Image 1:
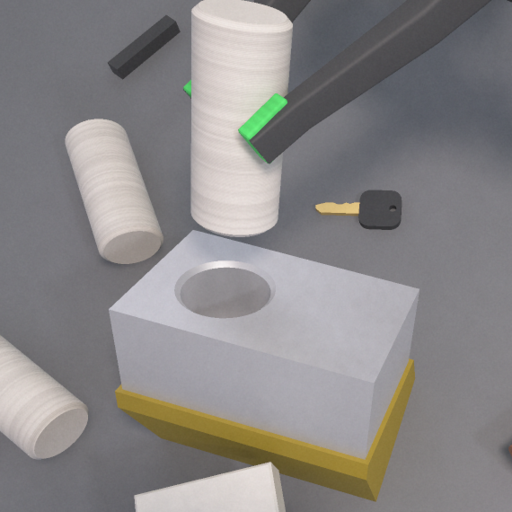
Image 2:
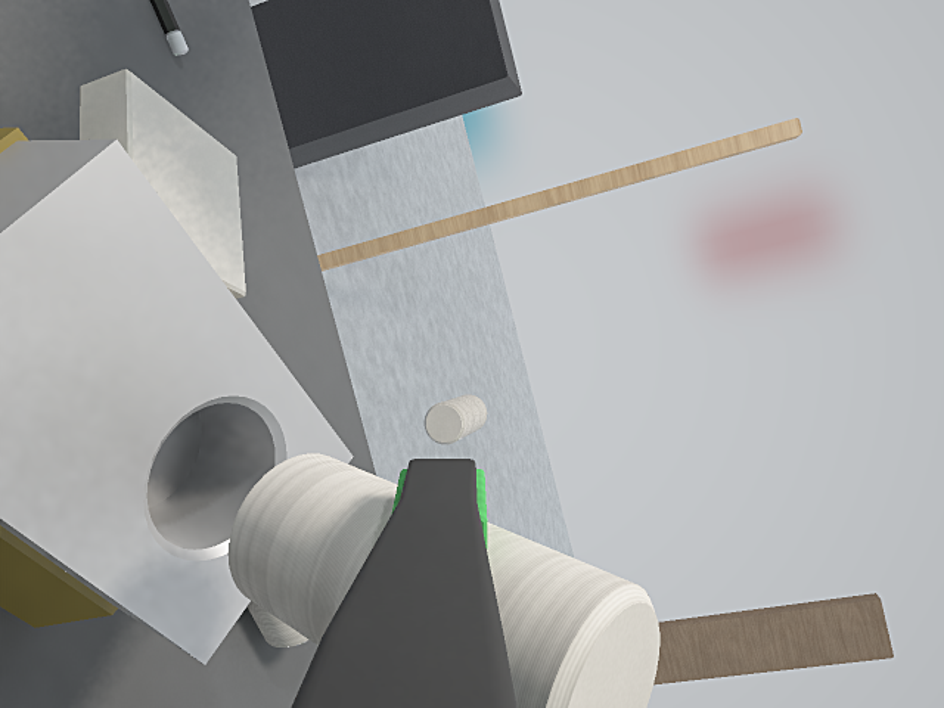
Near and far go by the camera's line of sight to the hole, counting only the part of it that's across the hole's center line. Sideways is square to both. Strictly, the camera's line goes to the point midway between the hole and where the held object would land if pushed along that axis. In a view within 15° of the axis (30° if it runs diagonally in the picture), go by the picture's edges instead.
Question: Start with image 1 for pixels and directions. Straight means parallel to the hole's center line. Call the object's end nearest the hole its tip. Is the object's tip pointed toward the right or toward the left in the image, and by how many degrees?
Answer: Toward the left, 4°
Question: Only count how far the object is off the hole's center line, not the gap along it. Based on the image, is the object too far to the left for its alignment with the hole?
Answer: No
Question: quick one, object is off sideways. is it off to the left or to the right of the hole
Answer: to the right
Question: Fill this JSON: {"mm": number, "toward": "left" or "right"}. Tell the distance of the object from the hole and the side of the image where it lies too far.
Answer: {"mm": 4.4, "toward": "right"}
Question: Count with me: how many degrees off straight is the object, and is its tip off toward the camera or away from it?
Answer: 2 degrees, toward the camera.
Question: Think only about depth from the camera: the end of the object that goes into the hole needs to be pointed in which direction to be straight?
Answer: Away from the camera
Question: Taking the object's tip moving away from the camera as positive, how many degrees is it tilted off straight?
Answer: -2°
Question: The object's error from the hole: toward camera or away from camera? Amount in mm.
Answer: Away from camera, 2.8 mm.
